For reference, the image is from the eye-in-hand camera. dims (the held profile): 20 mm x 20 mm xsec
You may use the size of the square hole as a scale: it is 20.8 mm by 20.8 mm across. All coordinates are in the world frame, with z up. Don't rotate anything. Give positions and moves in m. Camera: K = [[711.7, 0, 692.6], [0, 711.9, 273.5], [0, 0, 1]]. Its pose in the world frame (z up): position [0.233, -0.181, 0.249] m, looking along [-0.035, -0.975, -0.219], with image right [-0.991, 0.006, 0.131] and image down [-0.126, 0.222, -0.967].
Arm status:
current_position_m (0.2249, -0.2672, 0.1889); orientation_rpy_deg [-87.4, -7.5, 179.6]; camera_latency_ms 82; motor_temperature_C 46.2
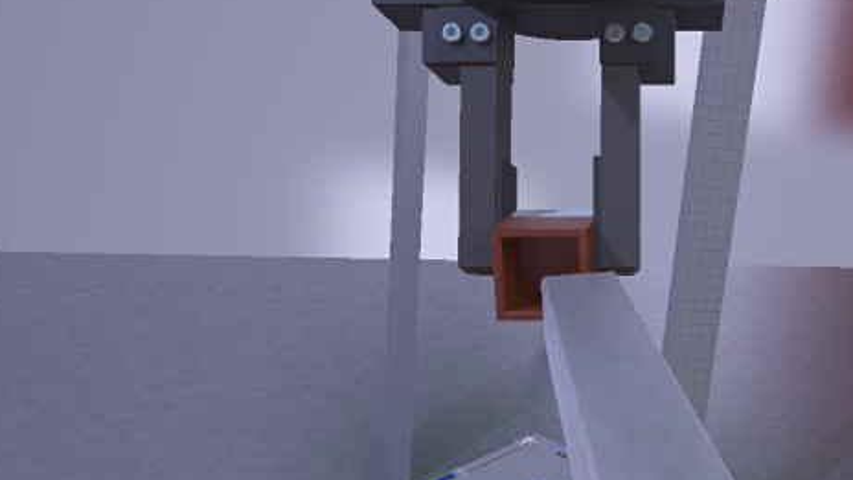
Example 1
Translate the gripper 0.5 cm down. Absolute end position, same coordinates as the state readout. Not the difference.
(0.2249, -0.2672, 0.1839)
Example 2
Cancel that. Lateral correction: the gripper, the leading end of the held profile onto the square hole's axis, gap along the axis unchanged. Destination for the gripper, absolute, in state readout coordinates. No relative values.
(0.2374, -0.2670, 0.1952)
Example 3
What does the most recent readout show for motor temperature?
46.2 C
